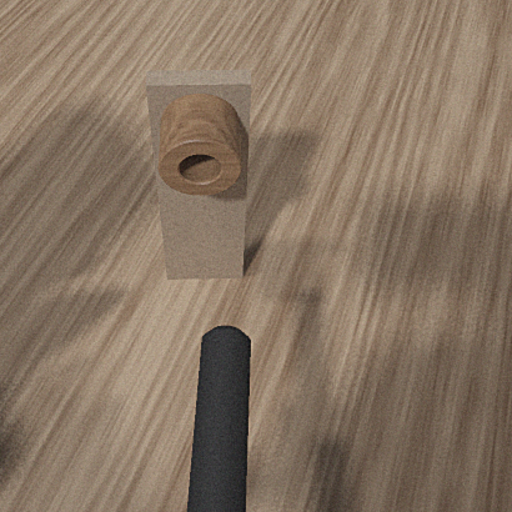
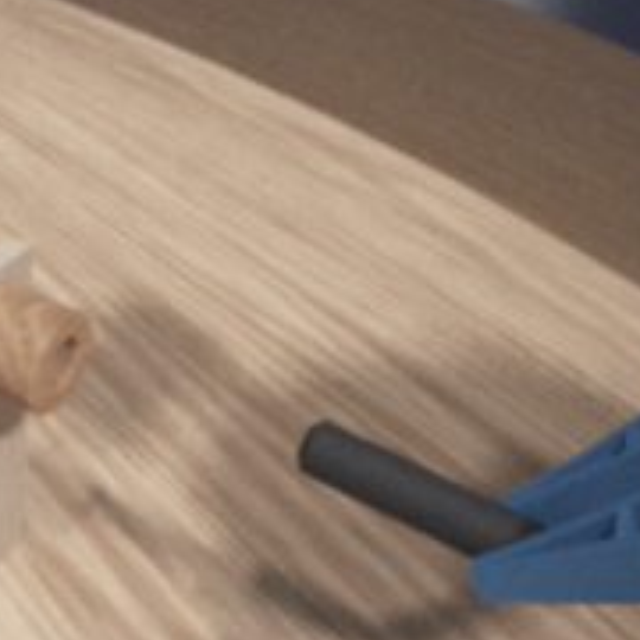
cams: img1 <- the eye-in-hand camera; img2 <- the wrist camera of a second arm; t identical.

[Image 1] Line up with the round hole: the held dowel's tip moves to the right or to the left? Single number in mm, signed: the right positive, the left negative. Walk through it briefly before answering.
Tip at (226, 333), round hole at (200, 169)
Gap along the axis ≈ 45.1 mm
Pushed straight in, it lands at (221, 165)
Its miss has a component of 21.3 px to the right
Scale that way ≈ 4.09 px/mm
Offset = 21.3 / 4.09 = 5.2 mm
So: -5.2
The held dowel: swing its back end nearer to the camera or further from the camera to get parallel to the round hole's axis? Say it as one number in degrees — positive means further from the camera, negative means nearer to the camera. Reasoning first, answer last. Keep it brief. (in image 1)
If it were straight, the held dowel would be seen about 62° from end-on
It's seen about 62° from end-on
Its back end leans 62 - 62 = 0°
So: 0
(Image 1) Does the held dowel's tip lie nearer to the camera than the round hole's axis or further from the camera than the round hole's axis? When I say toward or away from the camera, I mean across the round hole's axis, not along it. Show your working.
Image 1: tip at (226, 333), round hole at (200, 169)
Image 2: tip at (305, 441), round hole at (63, 364)
Let g be the gap along the axis, d the offset away from image 1's camera, and s the offset to the right in image 1
s ≈ 5.2 mm
In image 1 it looks 32.4 mm out along the axis: 0.74 g + 0.67 d - 0.01 s = 32.4
In image 2 it looks -4.6 mm across the axis (down is positive): 0.73 d - 0.69 s = -4.6
Solving: g = 45.1 mm, d = -1.4 mm
So: nearer
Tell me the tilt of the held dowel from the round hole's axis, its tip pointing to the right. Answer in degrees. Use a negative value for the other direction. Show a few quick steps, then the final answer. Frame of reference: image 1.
Tip at (226, 333)
30 mm back along its center line: (217, 494)
If it were straight, that would be at (231, 494)
The difference has a component of 14.7 px to the left
At about 5.94 px/mm, that's 14.7 / 5.94 = 2.5 mm
Its back end leans asin(2.5 / 30) = 5° that way, so its tip points to the right
So: 5
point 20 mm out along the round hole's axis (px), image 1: (200, 235)
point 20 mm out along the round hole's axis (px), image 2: (160, 408)
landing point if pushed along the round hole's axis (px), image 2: (79, 344)
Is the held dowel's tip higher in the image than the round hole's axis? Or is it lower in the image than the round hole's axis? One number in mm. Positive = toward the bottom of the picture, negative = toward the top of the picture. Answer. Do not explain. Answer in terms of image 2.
-4.5
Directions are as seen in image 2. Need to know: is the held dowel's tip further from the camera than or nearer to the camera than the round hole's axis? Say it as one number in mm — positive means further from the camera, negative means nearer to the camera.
2.9
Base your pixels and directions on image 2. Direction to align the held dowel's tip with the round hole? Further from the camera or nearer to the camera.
nearer
